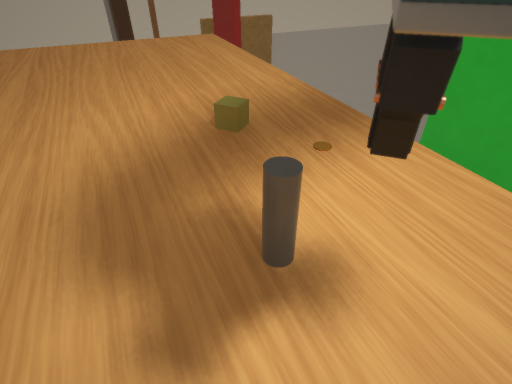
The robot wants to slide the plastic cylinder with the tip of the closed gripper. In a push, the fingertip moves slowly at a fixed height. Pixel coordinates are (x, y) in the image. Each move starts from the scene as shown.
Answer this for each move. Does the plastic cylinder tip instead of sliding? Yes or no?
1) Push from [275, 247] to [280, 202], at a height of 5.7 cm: Yes
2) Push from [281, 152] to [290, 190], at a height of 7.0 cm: Yes
